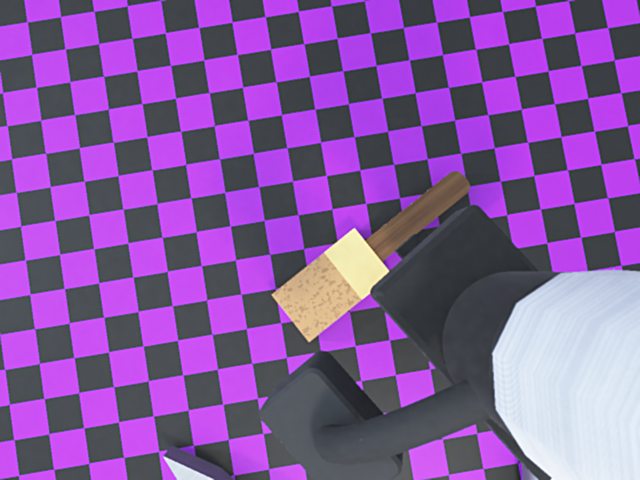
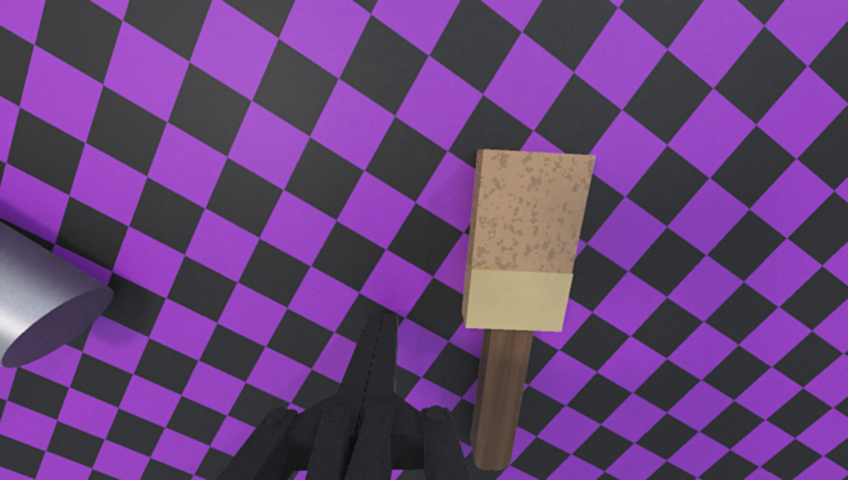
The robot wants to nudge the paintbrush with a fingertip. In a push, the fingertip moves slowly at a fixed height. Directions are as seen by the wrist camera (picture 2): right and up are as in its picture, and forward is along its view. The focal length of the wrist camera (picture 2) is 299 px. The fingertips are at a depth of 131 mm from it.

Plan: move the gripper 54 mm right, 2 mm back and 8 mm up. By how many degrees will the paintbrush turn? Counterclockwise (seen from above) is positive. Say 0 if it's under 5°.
0

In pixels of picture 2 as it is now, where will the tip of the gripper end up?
(508, 308)

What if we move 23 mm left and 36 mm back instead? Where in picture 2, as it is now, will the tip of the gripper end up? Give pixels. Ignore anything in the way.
(295, 358)

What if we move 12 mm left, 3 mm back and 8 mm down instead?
(353, 346)
